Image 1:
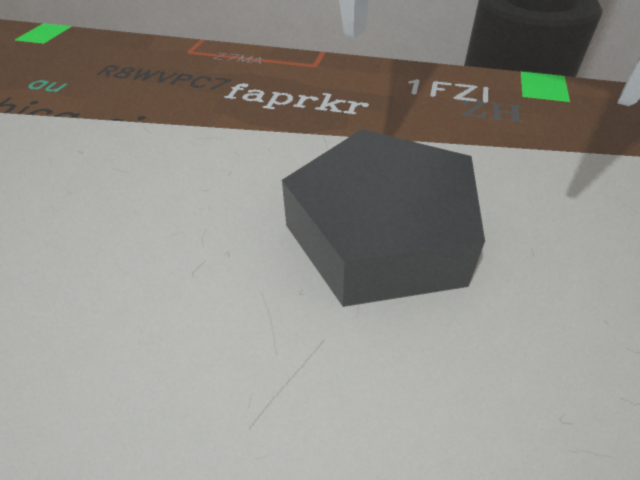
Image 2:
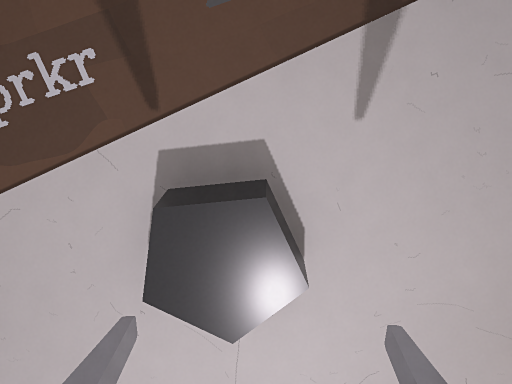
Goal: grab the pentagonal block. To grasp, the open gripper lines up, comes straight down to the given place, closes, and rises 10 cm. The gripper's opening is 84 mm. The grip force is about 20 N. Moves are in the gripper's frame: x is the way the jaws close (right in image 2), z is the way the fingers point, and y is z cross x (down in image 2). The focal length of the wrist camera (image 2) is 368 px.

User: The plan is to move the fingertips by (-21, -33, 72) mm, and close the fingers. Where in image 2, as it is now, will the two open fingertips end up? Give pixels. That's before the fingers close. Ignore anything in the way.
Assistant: (137, 171) and (307, 175)

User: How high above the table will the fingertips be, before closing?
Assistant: 8 mm

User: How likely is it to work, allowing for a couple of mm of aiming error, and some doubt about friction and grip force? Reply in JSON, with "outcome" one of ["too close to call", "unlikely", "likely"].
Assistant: {"outcome": "unlikely"}

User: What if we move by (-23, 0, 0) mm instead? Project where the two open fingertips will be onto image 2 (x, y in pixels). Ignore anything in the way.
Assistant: (69, 323) and (316, 331)

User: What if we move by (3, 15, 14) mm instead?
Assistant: (159, 332) and (376, 339)

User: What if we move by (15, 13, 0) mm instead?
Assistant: (183, 357) and (425, 365)
